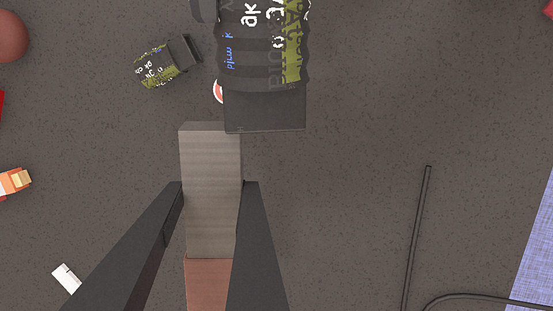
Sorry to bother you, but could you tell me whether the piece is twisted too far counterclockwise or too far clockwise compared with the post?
Counterclockwise
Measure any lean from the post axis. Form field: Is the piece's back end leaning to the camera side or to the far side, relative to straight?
The back end leans 5° to the camera side.
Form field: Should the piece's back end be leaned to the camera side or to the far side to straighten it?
The back end should be leaned 5° to the far side.
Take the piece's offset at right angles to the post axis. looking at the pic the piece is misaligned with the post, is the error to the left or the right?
to the right
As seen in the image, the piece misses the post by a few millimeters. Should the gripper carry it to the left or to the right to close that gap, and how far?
To the left, 18 mm
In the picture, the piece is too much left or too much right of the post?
Too much right
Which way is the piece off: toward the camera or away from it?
Toward the camera, 3 mm.
